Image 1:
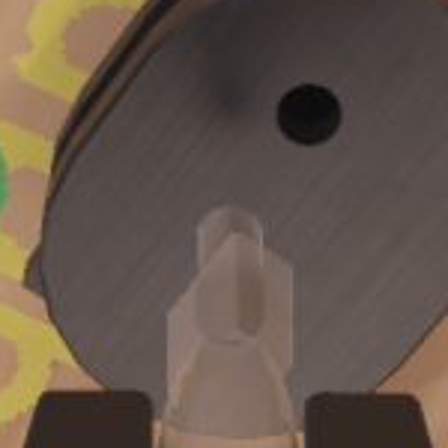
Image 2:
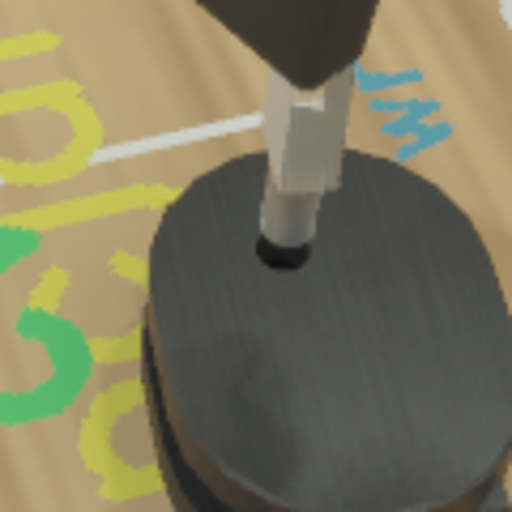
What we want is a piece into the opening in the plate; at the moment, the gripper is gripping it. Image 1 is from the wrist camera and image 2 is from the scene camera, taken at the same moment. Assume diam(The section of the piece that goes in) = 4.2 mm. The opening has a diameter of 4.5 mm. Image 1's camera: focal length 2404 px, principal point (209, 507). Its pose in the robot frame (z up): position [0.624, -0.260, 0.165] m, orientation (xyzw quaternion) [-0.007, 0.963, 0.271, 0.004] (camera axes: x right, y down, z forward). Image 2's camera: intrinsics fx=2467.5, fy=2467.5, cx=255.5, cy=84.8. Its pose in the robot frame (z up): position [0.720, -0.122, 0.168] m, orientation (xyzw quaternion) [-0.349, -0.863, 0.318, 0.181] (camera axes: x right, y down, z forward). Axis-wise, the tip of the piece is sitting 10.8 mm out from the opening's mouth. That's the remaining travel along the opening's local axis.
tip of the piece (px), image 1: (230, 234)
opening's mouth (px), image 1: (309, 115)
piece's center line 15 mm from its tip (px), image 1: (229, 341)
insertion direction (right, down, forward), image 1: [0.01, -0.52, 0.85]
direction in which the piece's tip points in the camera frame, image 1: [0.01, -0.52, 0.85]
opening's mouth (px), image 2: (283, 249)
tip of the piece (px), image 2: (287, 226)
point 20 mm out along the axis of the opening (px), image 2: (309, 83)
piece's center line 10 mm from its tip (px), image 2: (301, 140)
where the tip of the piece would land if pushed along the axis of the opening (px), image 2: (274, 313)
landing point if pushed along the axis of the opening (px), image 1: (231, 167)

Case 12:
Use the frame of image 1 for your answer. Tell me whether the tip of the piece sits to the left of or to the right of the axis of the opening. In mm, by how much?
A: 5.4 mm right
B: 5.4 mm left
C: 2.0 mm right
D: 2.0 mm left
B

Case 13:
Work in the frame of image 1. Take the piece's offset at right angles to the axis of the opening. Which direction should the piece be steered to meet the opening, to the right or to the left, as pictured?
It should be steered to the right.

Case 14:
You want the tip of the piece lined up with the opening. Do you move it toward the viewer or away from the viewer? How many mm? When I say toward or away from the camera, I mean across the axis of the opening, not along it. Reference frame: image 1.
3.7 mm toward

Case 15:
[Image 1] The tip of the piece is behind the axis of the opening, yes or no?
yes
